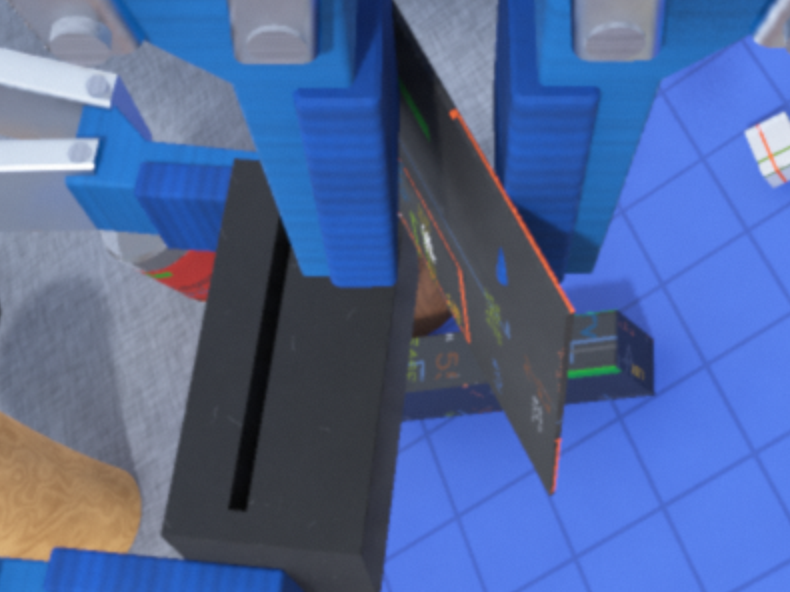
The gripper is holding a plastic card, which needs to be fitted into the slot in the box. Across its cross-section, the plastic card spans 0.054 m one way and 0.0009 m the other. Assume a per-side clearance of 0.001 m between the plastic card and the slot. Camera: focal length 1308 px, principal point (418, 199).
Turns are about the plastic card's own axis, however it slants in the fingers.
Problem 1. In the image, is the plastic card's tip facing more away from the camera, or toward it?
away
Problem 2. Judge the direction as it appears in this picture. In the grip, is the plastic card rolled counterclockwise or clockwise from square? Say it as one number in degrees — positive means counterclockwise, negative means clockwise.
26
